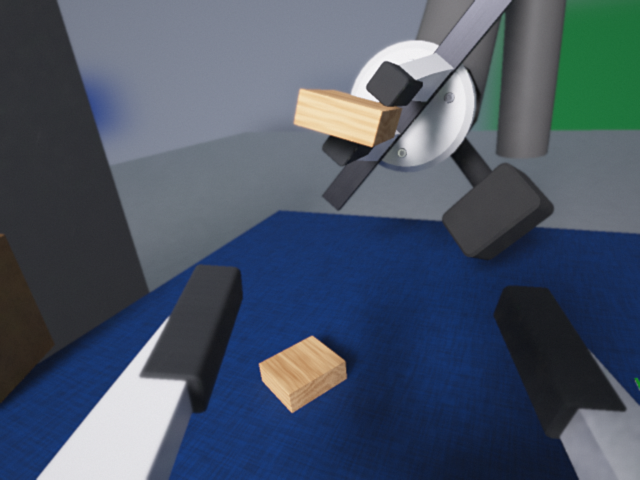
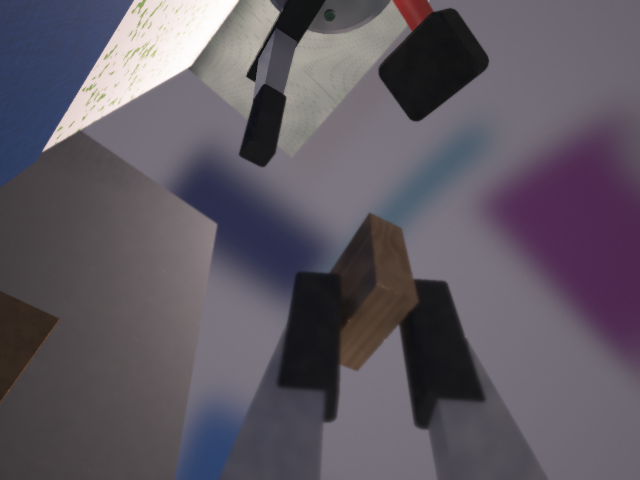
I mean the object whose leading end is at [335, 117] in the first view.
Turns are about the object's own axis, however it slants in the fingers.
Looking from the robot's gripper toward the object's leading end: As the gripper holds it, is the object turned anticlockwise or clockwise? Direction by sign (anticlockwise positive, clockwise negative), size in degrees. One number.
-24

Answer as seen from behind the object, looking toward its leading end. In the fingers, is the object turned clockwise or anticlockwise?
Clockwise

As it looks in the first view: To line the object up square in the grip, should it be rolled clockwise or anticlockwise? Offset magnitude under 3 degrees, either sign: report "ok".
Clockwise

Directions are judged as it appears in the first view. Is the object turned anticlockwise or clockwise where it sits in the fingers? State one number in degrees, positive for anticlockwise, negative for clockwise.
24
